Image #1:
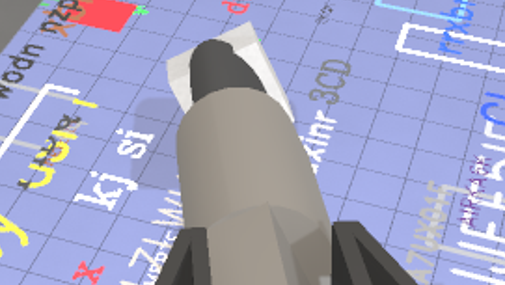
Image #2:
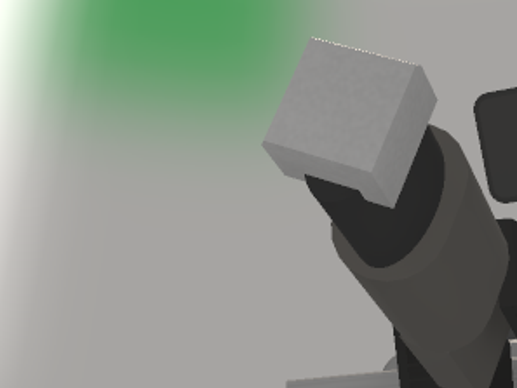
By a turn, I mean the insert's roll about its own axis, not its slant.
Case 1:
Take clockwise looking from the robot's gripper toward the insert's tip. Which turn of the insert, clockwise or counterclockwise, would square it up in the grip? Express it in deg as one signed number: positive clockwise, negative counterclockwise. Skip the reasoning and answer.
24

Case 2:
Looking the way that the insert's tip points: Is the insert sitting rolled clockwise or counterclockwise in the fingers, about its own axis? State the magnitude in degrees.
24° counterclockwise

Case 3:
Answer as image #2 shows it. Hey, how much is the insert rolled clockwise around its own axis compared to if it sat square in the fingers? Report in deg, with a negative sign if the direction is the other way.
24
